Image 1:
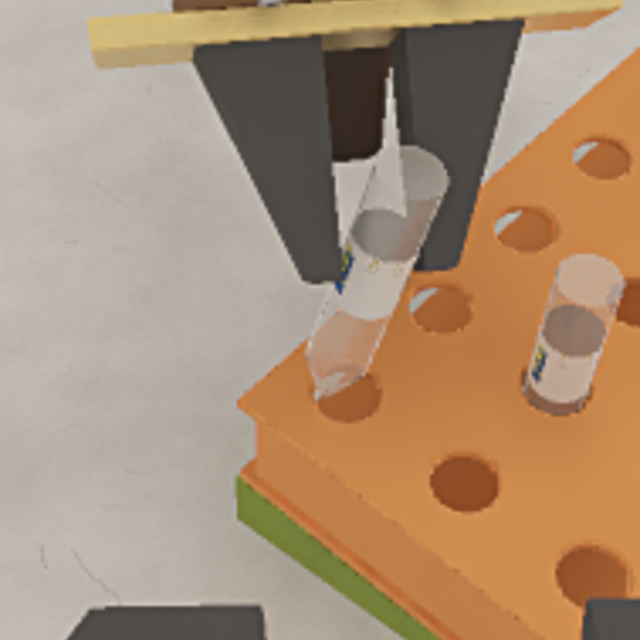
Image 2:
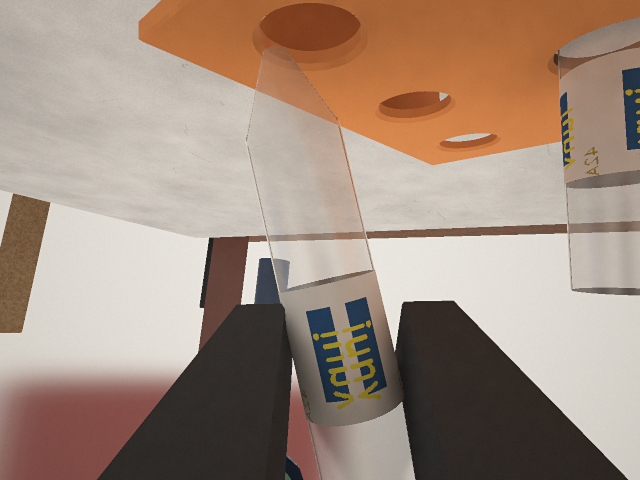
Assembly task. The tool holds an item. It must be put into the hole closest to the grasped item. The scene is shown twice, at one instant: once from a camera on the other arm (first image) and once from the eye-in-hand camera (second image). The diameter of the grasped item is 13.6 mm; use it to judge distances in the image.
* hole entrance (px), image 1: (347, 391)
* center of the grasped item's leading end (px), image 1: (324, 390)
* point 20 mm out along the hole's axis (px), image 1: (352, 337)
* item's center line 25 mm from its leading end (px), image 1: (352, 319)
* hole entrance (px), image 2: (310, 42)
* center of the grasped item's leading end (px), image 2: (274, 52)
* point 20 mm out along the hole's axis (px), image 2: (313, 179)
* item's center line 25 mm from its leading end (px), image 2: (313, 221)
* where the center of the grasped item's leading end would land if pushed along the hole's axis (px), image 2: (274, 43)
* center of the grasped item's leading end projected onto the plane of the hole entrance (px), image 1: (324, 394)

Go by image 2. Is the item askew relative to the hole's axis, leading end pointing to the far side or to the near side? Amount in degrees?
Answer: 1° to the far side

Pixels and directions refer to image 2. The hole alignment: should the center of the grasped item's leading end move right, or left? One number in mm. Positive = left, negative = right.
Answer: -5.2

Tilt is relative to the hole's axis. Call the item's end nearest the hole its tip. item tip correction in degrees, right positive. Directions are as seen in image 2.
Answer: 12

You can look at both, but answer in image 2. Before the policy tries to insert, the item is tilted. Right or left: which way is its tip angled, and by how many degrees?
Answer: Left, 12 degrees

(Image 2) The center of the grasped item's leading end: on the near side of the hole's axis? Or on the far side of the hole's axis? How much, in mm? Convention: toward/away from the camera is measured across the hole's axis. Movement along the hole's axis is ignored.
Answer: 0.4 mm to the far side
